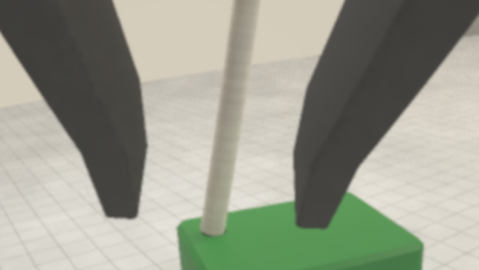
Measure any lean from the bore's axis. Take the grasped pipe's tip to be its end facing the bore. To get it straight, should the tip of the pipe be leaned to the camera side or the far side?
Lean it 5° to the camera side.
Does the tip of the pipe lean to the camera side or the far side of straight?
It leans to the far side, by 5°.
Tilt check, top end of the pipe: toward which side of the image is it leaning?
Right
